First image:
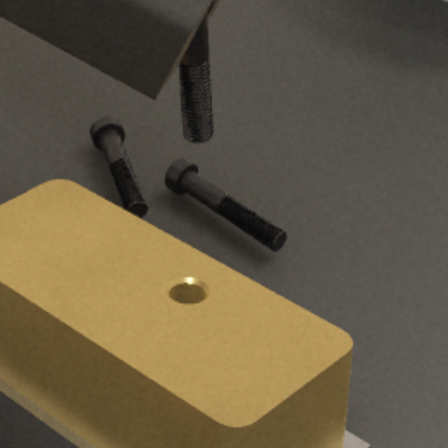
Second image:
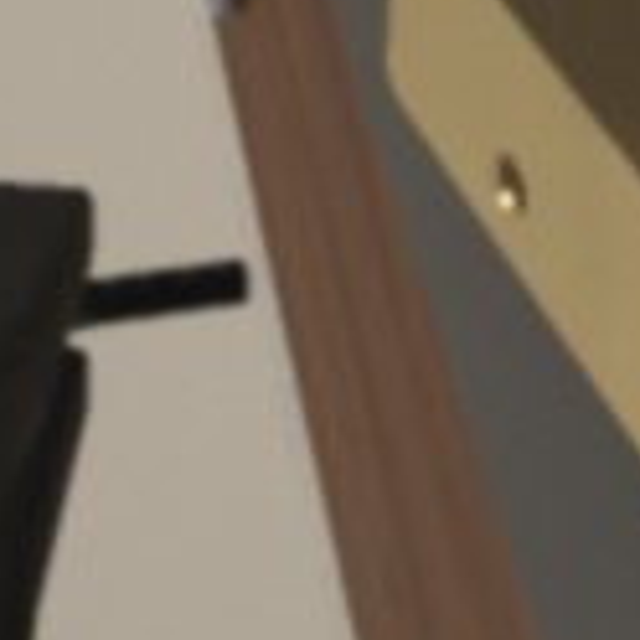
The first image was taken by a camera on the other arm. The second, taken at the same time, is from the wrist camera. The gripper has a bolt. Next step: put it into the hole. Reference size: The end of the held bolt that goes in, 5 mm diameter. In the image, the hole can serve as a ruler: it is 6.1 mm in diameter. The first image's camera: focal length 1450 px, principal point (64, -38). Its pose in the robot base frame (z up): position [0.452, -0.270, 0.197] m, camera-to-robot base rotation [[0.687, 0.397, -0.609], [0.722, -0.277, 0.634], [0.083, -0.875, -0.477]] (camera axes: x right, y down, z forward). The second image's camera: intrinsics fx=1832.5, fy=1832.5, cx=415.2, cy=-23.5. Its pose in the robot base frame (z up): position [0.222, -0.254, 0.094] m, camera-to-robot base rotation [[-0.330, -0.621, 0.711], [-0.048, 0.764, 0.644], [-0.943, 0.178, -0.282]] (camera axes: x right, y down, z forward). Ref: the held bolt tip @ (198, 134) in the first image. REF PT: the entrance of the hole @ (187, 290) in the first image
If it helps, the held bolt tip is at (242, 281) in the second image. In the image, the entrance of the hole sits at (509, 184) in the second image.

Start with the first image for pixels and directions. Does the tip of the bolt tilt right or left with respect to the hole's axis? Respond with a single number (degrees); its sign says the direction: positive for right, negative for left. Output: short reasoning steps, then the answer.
Tip at (198, 134)
10 mm back along its center line: (195, 85)
If it were straight, that would be at (200, 78)
The difference has a component of 4.6 px left
At about 6.41 px/mm, that's 4.6 / 6.41 = 0.7 mm
Its back end leans asin(0.7 / 10) = 4° that way, so its tip points right
Final answer: 4
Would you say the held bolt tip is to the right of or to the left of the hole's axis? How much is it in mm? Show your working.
Tip at (198, 134), hole at (187, 290)
Gap along the axis ≈ 29.7 mm
Pushed straight in, it lands at (192, 288)
Its miss has a component of 5.1 px right
Scale that way ≈ 5.99 px/mm
Offset = 5.1 / 5.99 = 0.9 mm
Final answer: 0.9 mm right
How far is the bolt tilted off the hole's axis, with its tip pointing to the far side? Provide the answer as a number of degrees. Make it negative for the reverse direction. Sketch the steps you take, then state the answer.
If it were straight, the bolt would be seen about 60° from end-on
It's seen about 49° from end-on
Its back end leans 60 - 49 = 11° to the near side, so its tip points to the far side
Final answer: 11
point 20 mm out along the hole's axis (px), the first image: (190, 188)
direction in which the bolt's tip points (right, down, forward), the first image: [0.10, 0.83, 0.55]
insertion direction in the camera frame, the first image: [0.01, 0.92, 0.40]
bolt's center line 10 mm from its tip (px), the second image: (144, 295)
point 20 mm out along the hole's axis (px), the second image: (333, 244)
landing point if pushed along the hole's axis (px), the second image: (508, 190)
